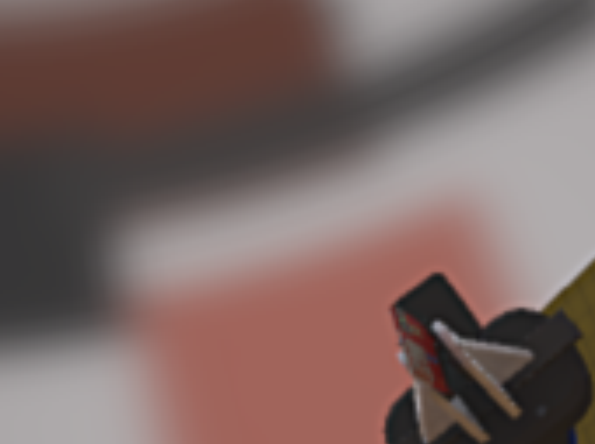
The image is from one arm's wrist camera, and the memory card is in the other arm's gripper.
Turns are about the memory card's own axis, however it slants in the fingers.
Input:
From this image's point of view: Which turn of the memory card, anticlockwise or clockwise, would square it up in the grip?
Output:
Anticlockwise
